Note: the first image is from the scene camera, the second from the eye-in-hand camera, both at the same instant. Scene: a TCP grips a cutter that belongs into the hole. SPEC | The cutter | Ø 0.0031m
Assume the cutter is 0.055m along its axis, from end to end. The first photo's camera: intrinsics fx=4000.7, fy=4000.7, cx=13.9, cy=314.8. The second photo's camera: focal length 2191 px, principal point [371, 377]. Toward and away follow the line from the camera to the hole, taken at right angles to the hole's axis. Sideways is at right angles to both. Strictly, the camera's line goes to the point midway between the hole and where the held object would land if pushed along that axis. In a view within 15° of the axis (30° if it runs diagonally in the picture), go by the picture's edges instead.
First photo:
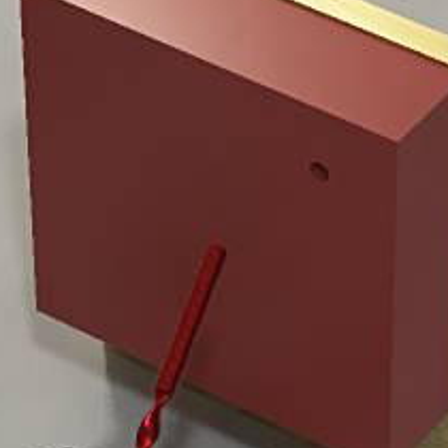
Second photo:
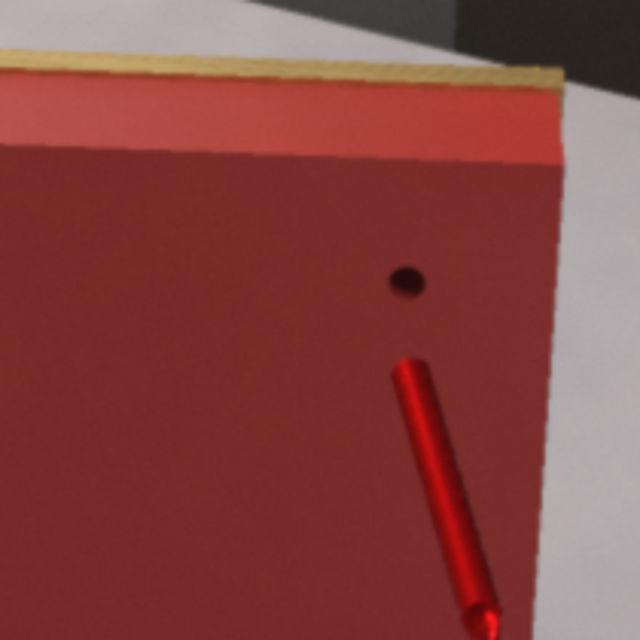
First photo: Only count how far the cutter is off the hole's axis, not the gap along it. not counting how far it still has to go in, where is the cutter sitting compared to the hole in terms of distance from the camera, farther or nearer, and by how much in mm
nearer, 4.5 mm
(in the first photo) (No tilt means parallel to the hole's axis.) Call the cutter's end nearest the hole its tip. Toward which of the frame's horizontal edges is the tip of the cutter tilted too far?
Toward the top edge
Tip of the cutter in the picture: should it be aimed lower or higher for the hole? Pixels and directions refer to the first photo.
lower
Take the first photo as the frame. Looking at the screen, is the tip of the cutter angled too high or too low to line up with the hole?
Too high
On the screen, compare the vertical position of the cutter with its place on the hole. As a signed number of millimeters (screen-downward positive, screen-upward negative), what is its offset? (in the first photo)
-2.1 mm
